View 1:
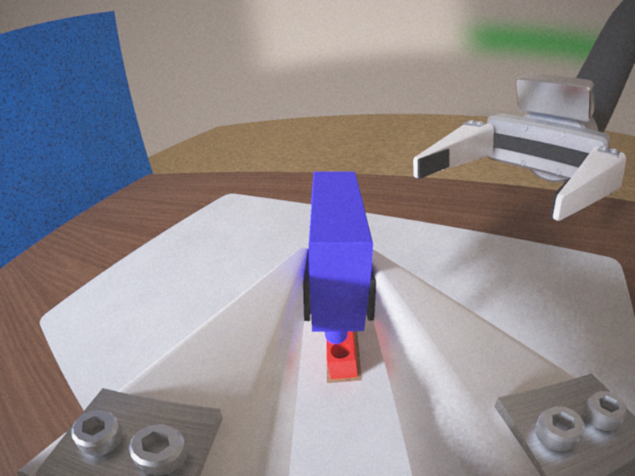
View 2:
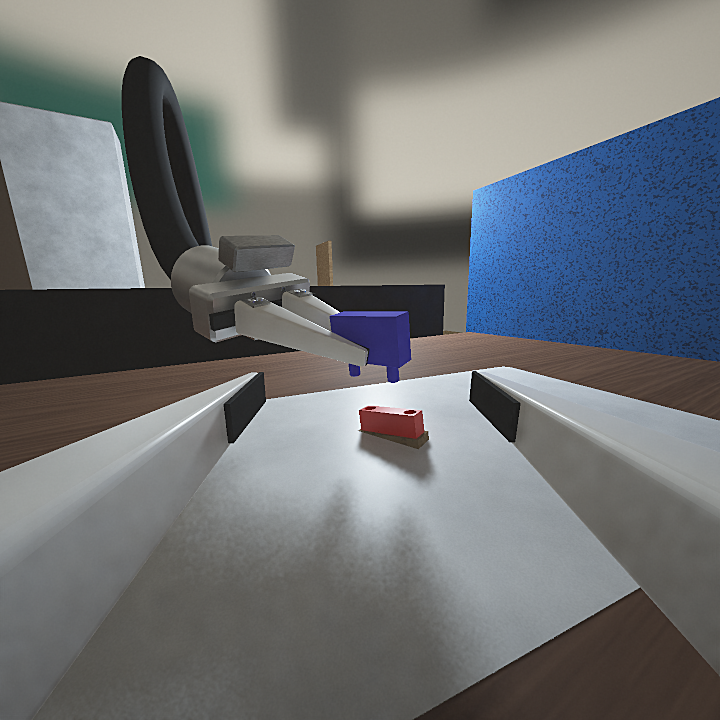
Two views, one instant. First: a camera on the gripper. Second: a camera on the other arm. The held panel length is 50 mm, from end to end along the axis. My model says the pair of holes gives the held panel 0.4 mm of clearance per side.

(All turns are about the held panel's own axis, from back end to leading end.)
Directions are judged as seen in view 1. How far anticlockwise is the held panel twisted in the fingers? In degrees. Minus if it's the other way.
0
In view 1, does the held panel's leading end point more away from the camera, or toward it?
away
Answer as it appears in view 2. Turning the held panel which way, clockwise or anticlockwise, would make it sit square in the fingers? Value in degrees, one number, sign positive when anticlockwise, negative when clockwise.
0
